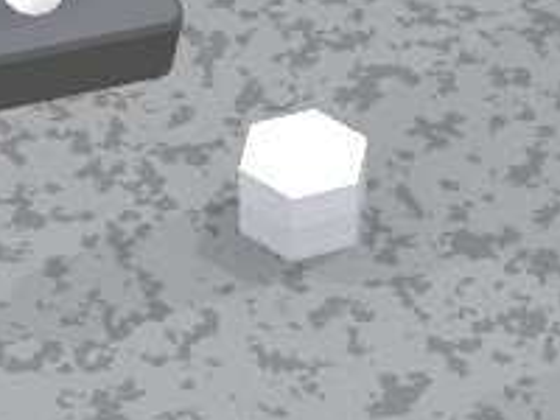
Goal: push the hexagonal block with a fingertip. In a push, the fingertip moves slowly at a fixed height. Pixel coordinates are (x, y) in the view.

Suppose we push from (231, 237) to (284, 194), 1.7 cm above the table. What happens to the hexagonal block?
It slides along with almost no turn.
